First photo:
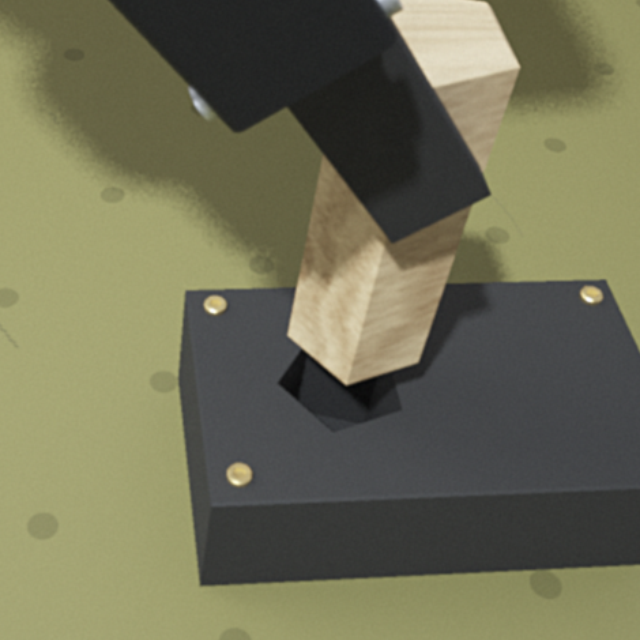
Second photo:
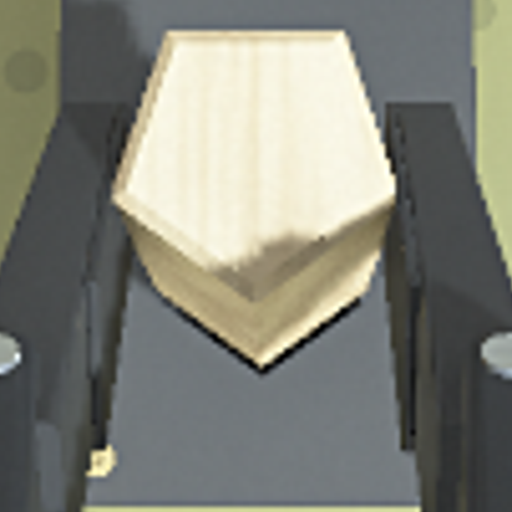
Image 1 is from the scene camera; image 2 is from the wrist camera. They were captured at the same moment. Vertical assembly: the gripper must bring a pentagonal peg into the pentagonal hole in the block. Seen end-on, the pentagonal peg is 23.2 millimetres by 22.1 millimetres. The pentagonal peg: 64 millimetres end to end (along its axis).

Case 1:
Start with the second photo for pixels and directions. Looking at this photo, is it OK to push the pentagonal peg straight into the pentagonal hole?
Yes. It's lined up and straight, so push it straight in.

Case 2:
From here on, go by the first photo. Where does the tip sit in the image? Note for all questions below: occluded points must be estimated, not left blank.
(353, 337)

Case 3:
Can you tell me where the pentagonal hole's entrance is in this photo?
(342, 381)

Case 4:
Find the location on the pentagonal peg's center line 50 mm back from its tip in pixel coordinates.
(414, 111)

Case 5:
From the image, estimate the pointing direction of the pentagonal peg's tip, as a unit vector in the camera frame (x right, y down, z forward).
[-0.04, 0.65, 0.76]

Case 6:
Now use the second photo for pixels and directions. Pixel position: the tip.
(261, 257)

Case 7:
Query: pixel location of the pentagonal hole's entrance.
(262, 272)

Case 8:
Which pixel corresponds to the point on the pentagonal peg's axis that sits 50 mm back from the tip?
(256, 179)

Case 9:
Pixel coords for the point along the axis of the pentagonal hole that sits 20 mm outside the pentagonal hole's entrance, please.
(261, 248)

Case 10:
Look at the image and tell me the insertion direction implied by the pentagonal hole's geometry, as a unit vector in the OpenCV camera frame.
[0.00, 0.25, 0.97]

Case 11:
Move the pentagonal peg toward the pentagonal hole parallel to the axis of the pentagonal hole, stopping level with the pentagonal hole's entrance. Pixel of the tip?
(262, 272)

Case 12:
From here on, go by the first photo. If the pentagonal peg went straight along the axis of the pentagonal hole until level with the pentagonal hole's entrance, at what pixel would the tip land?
(342, 381)
